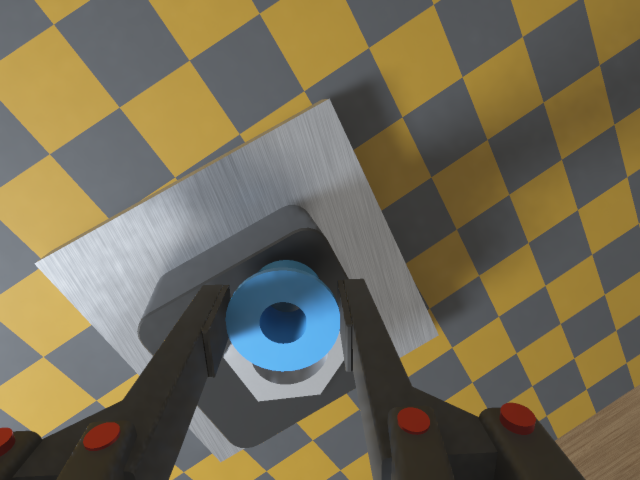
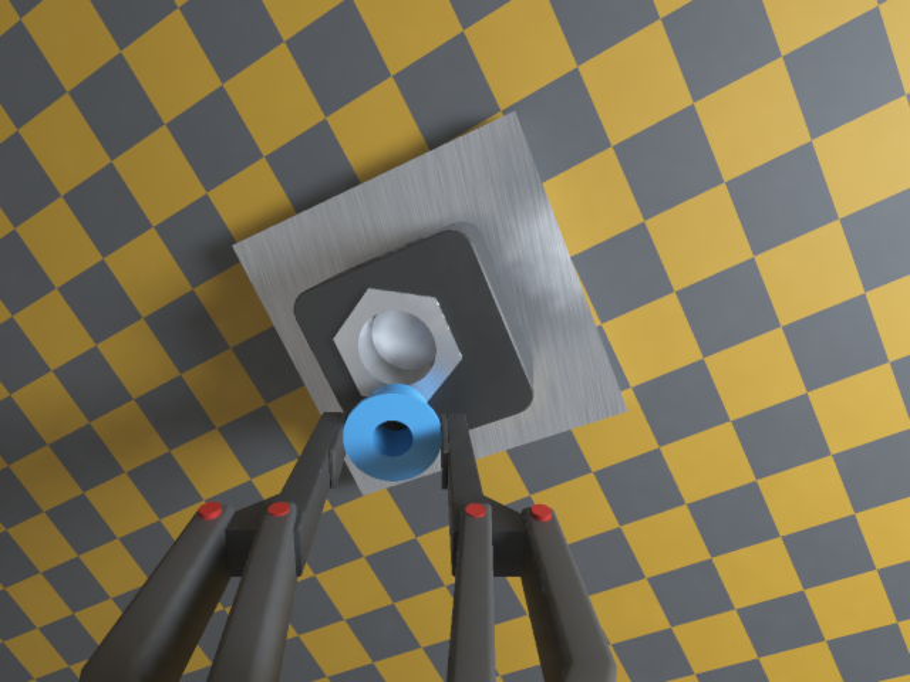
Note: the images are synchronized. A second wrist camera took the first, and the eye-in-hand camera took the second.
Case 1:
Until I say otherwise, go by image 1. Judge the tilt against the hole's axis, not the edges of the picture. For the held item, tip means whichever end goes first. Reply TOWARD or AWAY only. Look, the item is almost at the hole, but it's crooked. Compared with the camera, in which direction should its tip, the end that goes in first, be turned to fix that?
TOWARD
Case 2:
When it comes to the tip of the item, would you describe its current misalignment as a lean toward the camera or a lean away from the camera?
Away
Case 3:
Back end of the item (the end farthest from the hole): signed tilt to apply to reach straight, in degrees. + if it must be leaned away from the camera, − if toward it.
2°
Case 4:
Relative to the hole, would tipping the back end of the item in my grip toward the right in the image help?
Yes
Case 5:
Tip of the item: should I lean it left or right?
Left.
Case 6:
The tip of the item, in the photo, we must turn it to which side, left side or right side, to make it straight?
left
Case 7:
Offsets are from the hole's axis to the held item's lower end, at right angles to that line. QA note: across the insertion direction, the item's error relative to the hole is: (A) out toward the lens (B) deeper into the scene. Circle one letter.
A
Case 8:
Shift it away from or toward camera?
Away
